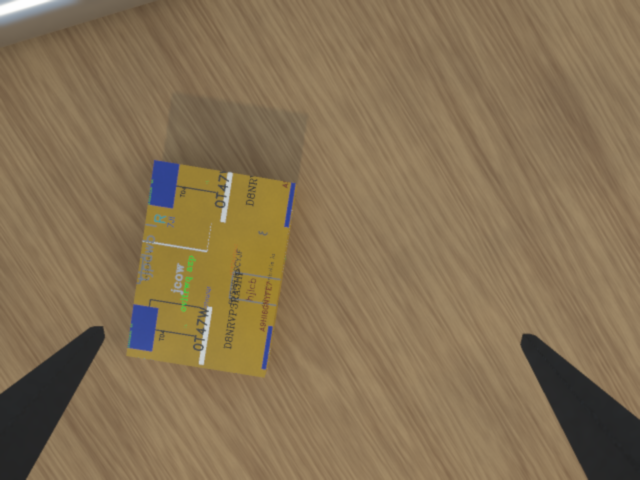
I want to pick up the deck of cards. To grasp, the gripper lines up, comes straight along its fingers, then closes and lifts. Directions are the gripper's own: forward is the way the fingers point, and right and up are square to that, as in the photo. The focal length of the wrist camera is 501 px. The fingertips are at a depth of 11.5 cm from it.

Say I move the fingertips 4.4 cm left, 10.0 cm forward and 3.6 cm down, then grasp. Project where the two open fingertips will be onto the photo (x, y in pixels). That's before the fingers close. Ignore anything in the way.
(105, 270) and (323, 274)

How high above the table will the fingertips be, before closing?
1.4 cm

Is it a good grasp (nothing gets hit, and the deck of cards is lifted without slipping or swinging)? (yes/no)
yes

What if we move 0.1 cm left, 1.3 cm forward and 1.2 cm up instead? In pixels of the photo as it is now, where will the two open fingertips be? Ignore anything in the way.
(115, 260) and (506, 268)

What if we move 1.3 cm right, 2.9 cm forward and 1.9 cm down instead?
(194, 330) and (515, 336)

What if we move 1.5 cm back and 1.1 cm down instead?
(83, 415) and (538, 422)

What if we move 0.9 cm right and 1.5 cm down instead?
(153, 386) and (548, 393)

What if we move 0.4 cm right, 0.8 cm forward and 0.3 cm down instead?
(137, 324) and (525, 331)
